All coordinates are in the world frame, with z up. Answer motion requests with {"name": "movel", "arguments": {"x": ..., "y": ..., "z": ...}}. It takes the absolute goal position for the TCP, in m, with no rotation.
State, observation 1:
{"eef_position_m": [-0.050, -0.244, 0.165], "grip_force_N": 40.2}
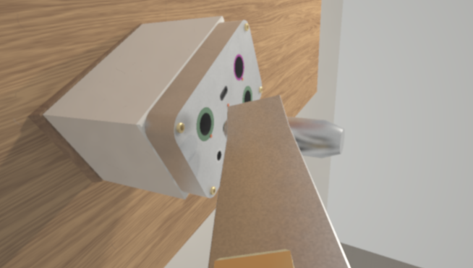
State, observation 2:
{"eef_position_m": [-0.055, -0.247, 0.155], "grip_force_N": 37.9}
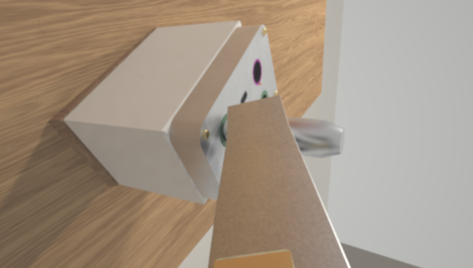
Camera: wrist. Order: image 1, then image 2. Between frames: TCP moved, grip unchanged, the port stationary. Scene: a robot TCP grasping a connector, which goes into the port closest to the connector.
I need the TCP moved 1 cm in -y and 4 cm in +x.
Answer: {"name": "movel", "arguments": {"x": -0.015, "y": -0.257, "z": 0.155}}

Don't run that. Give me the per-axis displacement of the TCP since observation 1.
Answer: [-0.005, -0.003, -0.010]
